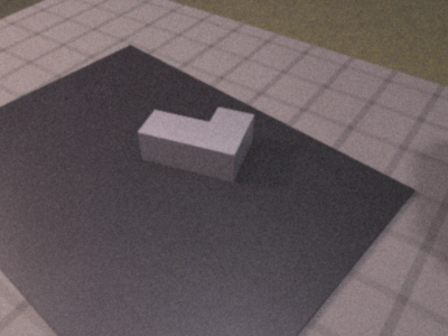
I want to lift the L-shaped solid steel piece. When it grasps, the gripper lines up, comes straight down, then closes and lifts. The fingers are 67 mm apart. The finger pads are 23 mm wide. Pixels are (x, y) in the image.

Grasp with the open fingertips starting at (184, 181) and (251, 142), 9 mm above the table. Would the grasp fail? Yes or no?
Yes
